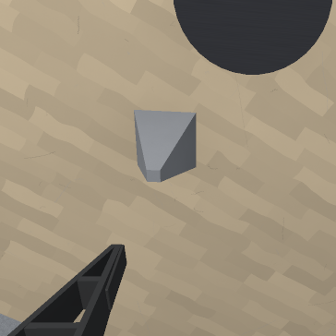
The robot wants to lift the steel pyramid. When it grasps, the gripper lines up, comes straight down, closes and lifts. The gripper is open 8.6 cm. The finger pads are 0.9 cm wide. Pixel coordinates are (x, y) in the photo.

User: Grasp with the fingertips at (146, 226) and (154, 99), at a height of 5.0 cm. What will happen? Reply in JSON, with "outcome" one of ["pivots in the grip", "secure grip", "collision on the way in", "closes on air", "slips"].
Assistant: {"outcome": "secure grip"}
